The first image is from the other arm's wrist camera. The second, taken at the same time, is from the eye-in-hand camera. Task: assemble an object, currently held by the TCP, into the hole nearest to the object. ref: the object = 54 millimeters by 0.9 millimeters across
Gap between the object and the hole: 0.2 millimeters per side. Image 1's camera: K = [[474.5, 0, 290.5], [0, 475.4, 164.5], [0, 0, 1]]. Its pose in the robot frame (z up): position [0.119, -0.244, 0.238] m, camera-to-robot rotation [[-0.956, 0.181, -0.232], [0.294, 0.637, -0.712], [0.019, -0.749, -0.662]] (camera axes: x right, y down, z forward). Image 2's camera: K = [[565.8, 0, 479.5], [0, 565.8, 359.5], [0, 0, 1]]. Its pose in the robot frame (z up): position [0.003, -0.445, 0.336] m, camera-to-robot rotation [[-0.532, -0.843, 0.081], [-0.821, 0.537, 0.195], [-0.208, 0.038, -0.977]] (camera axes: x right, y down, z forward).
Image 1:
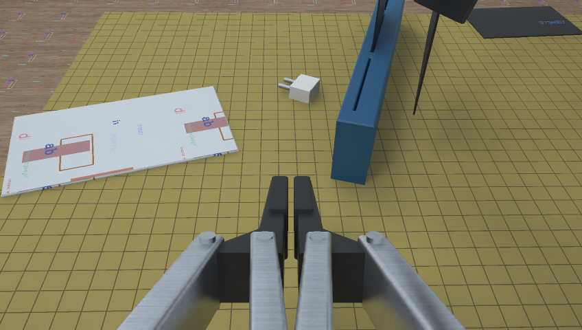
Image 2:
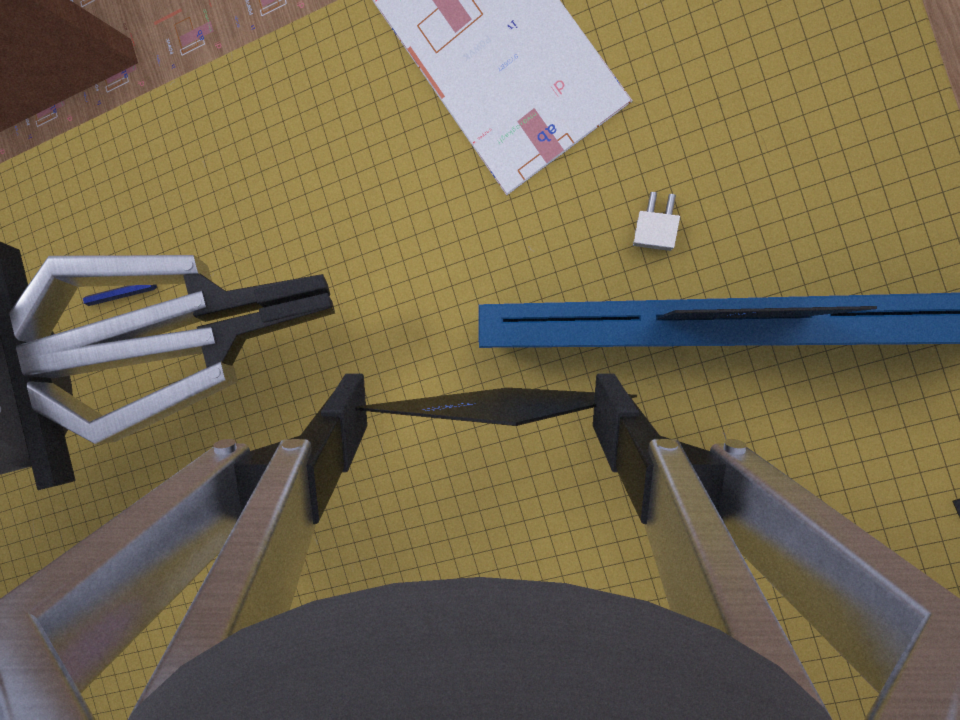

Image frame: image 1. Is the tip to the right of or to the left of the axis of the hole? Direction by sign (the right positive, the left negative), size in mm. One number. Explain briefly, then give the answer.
Tip at (421, 70), hole at (363, 81)
Gap along the axis ≈ 11.4 mm
Pushed straight in, it lands at (417, 90)
Its miss has a component of 54.8 px to the right
Scale that way ≈ 1.95 px/mm
Offset = 54.8 / 1.95 = 28.1 mm
Answer: 28.1
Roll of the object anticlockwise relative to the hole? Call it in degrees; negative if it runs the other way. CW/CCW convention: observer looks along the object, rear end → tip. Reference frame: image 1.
-1
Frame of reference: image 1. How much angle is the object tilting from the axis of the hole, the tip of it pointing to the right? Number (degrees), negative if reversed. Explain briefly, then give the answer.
Tip at (421, 70)
30 mm back along its center line: (431, 27)
If it were straight, that would be at (434, 13)
The difference has a component of 1.2 px to the left
At about 2.27 px/mm, that's 1.2 / 2.27 = 0.5 mm
Its rear end leans asin(0.5 / 30) = 1° that way, so its tip points to the right
Answer: 1
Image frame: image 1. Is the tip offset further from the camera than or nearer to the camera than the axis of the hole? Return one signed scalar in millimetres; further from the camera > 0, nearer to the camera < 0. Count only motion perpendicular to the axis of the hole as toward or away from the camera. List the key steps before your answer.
Tip at (421, 70), hole at (363, 81)
Gap along the axis ≈ 11.4 mm
Pushed straight in, it lands at (417, 90)
Its miss has a component of 0.5 px nearer to the camera
Scale that way ≈ 1.01 px/mm
Offset = 0.5 / 1.01 = 0.5 mm
Answer: -0.5
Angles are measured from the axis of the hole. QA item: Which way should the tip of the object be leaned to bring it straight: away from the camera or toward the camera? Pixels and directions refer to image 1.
The tip should be leaned 22° toward the camera.
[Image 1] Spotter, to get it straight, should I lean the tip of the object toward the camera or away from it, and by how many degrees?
Toward the camera, 22°
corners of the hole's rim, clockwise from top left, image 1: (368, 58), (371, 58), (356, 109), (353, 108)
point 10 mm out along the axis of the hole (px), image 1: (365, 64)
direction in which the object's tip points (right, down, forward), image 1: [0.09, 0.46, 0.88]
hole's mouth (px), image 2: (569, 319)
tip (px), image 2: (568, 391)
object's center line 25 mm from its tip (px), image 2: (537, 397)
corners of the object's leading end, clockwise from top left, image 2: (510, 387), (633, 394), (633, 396), (510, 389)
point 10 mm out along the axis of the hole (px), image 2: (567, 318)
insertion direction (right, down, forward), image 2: [0.21, -0.04, 0.98]
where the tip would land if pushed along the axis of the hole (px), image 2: (569, 389)
